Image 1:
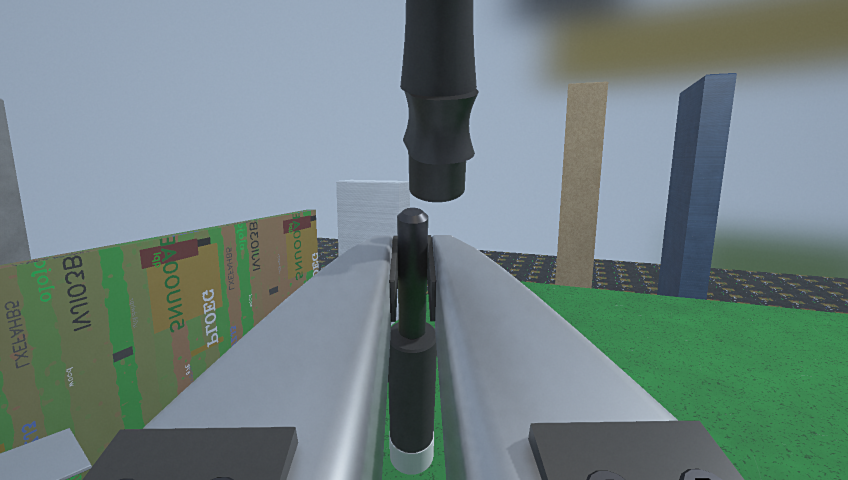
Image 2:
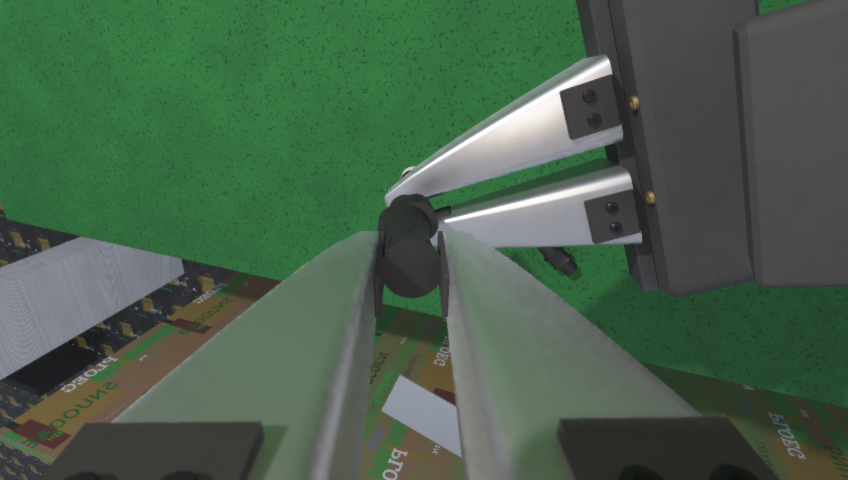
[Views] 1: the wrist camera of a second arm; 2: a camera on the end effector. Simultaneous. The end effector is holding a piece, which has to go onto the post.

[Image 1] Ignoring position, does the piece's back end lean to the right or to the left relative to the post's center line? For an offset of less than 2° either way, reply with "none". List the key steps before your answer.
Leading end at (436, 189)
30 mm back along its center line: (438, 48)
If it were straight, that would be at (441, 46)
The difference has a component of 3.0 px to the left
At about 5.18 px/mm, that's 3.0 / 5.18 = 0.6 mm
Its back end leans asin(0.6 / 30) = 1° that way, so its leading end points to the right
Answer: none

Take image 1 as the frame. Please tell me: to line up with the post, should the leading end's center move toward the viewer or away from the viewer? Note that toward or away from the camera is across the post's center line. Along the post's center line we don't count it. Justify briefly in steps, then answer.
Image 1: leading end at (436, 189), post at (412, 211)
Image 2: leading end at (405, 210), post at (399, 222)
Let g be the gap along the axis, d the offset away from image 1's camera, and s the offset to the right in image 1
s ≈ 5.6 mm
In image 1 it looks 5.0 mm out along the axis: 0.91 g + 0.41 d - 0.01 s = 5.0
In image 2 it looks 0.9 mm across the axis (right is positive): -0.82 d - 0.57 s = 0.9
Solving: g = 7.8 mm, d = -5.0 mm
Answer: away

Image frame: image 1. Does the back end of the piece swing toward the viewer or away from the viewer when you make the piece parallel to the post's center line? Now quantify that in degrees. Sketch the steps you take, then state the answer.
If it were straight, the piece would be seen about 69° from end-on
It's seen about 63° from end-on
Its back end leans 69 - 63 = 6° toward the viewer, so its leading end points away from the viewer
Answer: away, 6°

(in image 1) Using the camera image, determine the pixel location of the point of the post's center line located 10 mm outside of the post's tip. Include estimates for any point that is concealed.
(412, 172)

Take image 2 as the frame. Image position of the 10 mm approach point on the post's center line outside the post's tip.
(397, 230)

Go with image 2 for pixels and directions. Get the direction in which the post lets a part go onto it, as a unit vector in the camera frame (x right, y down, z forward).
[0.04, -0.32, 0.95]

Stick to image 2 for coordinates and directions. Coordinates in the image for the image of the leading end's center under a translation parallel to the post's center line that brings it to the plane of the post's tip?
(407, 205)

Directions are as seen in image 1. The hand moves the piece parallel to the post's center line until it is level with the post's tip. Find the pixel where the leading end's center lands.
(435, 220)

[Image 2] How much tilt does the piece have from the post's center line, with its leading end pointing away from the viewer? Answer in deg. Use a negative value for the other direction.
2

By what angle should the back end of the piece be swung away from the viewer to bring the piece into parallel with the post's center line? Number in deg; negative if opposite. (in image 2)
2

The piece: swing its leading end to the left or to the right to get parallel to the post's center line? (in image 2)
right
